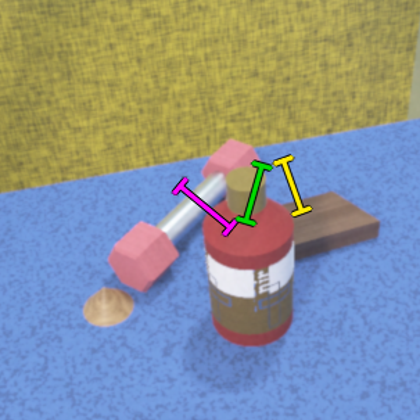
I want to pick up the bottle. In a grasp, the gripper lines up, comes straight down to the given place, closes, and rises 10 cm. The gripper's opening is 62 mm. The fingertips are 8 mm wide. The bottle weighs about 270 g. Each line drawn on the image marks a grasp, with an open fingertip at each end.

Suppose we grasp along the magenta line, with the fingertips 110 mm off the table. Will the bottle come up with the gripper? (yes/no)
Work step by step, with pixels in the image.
Open fingertips: [180, 186] and [230, 227]
Way in: a finger hits the bottle at [234, 220].
Answer: no
